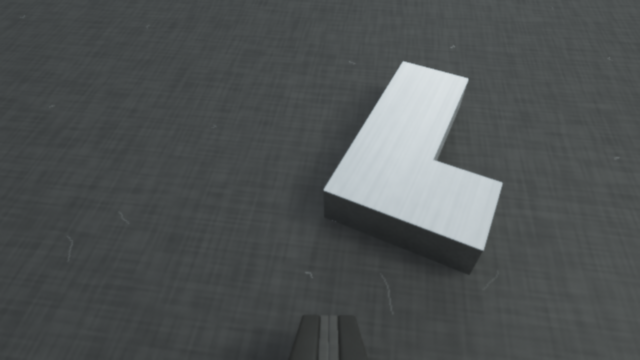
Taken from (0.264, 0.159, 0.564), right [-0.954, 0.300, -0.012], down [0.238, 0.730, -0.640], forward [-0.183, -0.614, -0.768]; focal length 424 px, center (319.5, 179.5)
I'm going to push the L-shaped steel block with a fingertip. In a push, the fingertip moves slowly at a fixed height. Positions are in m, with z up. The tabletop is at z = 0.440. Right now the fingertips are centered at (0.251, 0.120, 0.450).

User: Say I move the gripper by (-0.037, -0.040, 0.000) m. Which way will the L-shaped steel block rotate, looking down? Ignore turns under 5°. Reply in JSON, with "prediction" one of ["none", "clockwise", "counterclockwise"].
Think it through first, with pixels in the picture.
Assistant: The push goes from (328, 334) to (394, 190).
In the picture, it goes mostly up.
The center of mass is at (411, 157). Projected to the push's height, it's at (412, 153).
The push's line passes through the center of mass.
Pushing up, through the center of mass, slides it with almost no turn.
Answer: {"prediction": "none"}

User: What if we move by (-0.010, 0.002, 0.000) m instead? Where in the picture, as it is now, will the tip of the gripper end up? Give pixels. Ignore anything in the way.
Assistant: (366, 328)

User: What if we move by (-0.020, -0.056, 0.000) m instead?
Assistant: (332, 167)

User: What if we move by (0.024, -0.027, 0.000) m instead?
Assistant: (223, 273)
